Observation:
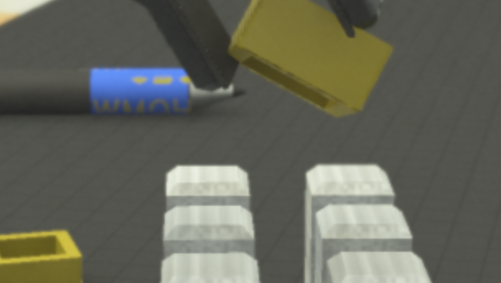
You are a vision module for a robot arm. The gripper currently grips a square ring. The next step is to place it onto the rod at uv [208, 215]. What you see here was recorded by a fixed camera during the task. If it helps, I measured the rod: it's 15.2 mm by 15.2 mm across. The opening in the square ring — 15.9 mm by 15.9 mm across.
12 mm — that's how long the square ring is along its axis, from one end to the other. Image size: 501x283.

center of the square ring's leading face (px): (288, 83)
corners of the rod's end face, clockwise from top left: (176, 206), (240, 205), (242, 224), (175, 224)
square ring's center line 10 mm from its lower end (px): (317, 29)
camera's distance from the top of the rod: 29.0 cm
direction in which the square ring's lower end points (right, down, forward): [-0.47, 0.88, -0.06]
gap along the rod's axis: 25 mm
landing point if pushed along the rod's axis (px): (287, 231)
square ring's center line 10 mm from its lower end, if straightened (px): (289, 22)

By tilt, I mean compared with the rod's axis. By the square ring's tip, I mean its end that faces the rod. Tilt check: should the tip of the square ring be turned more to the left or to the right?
right

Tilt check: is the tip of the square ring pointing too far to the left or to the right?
left

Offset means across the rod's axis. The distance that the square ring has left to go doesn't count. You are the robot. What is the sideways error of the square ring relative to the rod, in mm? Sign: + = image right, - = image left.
+13 mm

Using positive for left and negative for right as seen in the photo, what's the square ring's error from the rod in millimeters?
-13 mm

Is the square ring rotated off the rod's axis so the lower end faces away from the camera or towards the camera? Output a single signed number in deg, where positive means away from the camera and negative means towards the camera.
-19.0

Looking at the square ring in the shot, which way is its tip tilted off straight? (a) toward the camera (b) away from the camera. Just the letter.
a

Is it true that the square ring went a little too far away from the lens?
No
